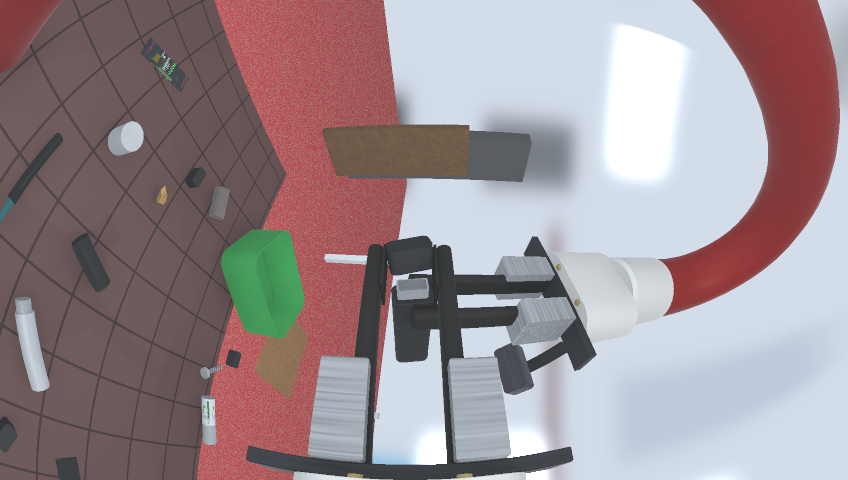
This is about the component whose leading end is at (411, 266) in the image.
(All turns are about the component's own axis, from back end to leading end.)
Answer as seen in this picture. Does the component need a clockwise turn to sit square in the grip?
yes
